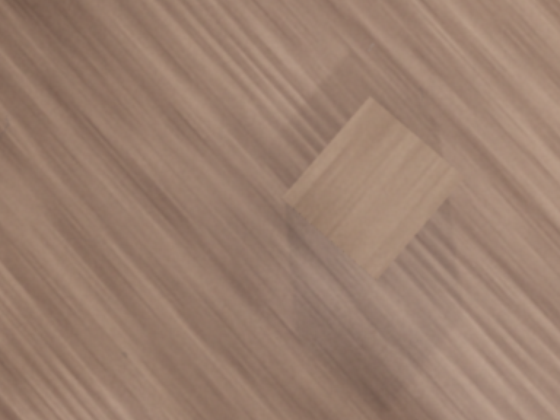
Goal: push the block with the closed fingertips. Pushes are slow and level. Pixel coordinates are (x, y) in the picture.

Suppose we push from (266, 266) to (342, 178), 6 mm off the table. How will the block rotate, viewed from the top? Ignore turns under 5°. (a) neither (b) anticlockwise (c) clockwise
c
